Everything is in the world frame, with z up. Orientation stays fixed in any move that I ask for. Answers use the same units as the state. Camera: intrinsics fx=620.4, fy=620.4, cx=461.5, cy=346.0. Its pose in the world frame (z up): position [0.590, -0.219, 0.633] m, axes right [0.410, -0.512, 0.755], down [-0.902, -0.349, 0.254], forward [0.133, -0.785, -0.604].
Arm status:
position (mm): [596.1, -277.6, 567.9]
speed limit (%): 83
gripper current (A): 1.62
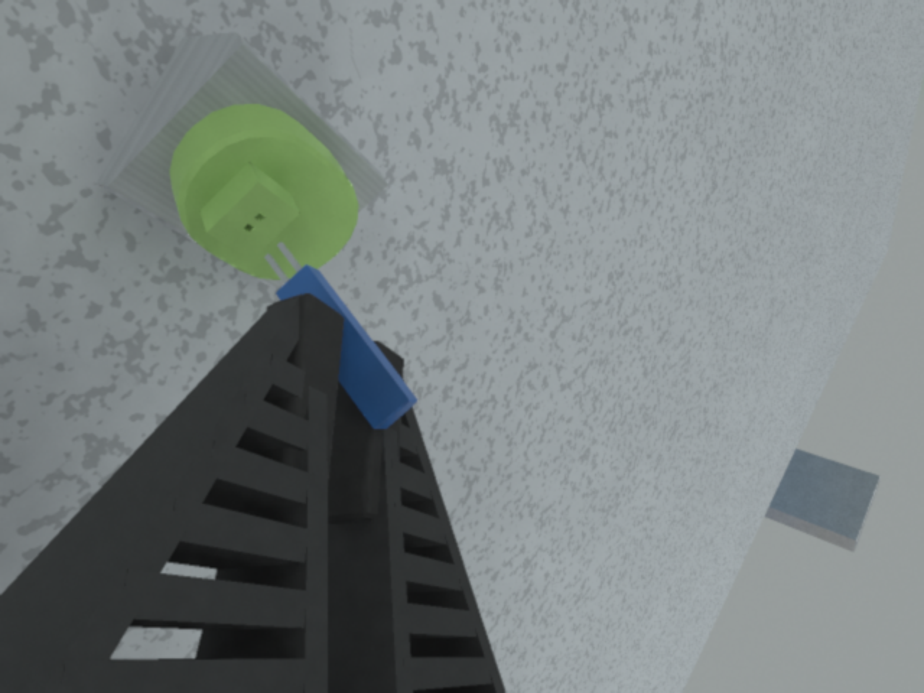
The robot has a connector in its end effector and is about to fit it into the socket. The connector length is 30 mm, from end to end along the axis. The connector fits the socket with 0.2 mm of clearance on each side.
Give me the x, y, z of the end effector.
[596.1, -277.6, 567.9]
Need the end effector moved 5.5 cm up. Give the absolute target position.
[596.1, -277.6, 622.9]
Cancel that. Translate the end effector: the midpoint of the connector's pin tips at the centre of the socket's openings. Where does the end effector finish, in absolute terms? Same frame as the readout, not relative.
[599.7, -278.7, 558.3]
